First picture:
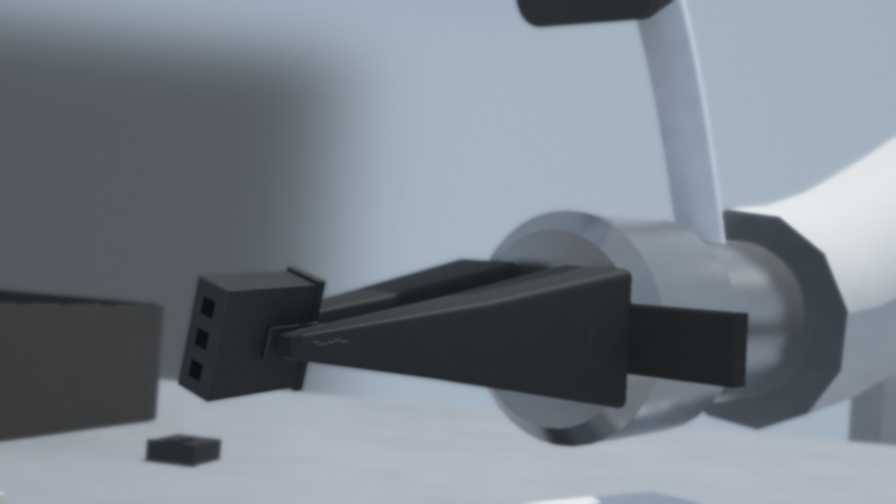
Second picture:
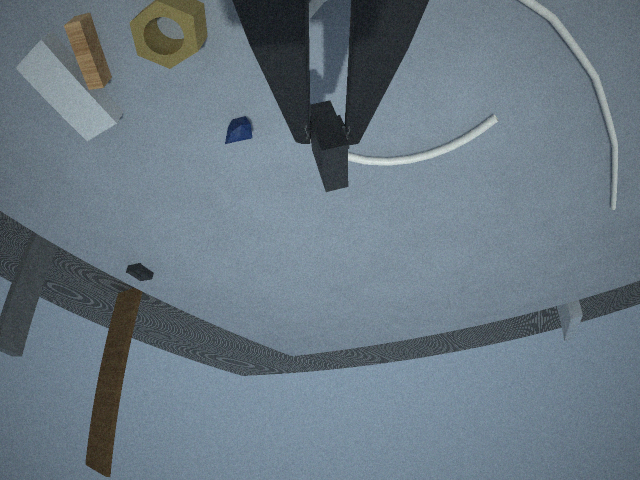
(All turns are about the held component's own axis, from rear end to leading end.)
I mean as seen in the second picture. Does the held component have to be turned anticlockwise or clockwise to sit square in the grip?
Clockwise

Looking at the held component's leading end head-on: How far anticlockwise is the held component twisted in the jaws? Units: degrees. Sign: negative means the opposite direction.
-16

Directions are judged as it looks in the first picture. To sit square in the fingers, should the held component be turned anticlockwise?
Yes

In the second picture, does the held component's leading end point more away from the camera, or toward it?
Away

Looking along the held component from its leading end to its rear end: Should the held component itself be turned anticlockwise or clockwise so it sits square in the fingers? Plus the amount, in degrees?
16 degrees anticlockwise
